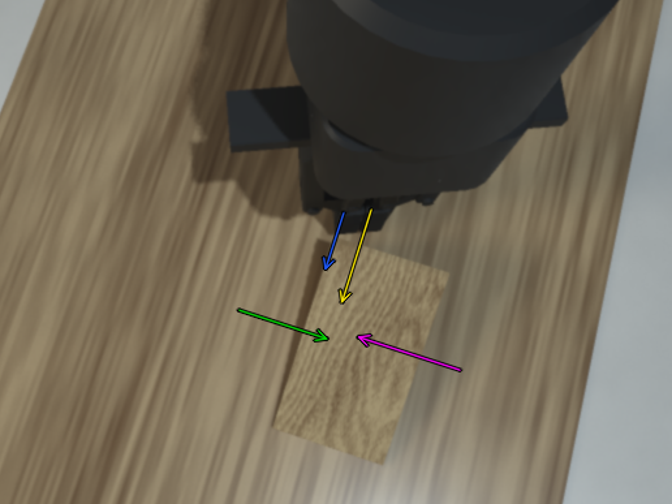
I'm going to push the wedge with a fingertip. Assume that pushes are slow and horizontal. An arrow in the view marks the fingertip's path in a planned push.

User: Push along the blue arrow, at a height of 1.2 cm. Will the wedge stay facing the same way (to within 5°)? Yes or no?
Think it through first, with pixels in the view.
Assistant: The push goes from (343, 212) to (325, 268).
In the view, it goes mostly down.
The center of mass is at (364, 329).
The push's line passes left of the center of mass.
Pushing down, left of the center of mass, turns it counterclockwise.
Answer: No
